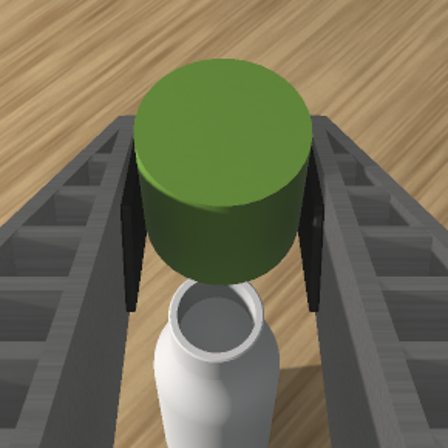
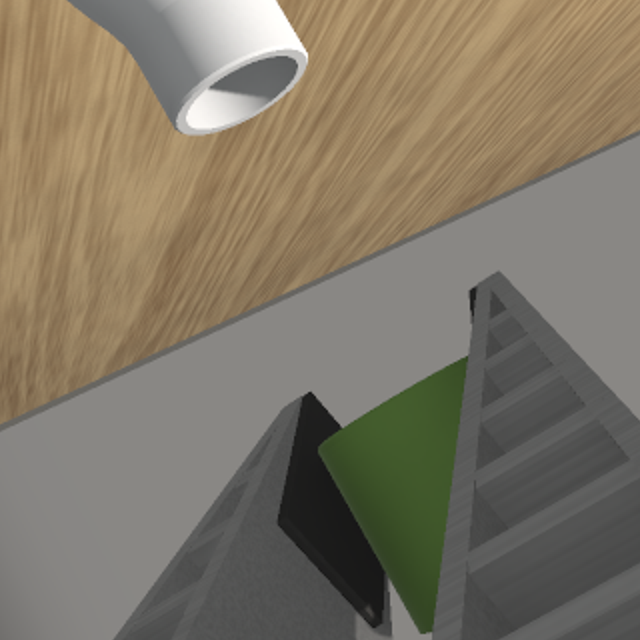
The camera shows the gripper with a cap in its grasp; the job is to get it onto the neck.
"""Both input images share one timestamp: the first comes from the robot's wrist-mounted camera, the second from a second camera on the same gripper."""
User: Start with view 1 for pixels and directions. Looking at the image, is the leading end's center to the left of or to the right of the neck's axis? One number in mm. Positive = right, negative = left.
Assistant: 1.0
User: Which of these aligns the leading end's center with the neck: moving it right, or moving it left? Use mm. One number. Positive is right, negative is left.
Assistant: -1.0
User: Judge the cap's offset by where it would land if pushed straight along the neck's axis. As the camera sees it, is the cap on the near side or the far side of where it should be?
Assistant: the near side
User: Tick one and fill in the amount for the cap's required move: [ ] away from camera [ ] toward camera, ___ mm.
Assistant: Away from camera, 1.4 mm
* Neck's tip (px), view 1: (216, 313)
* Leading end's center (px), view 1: (222, 214)
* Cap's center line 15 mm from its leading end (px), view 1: (222, 158)
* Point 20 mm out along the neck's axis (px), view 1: (216, 265)
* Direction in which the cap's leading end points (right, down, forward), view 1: [0.00, 0.61, 0.79]
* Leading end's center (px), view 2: (405, 397)
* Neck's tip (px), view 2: (242, 93)
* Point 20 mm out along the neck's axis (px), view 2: (328, 240)
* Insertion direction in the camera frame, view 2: [-0.51, -0.85, 0.14]
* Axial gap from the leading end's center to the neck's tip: 39.6 mm
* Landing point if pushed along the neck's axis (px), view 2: (230, 96)
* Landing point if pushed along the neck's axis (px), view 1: (221, 321)
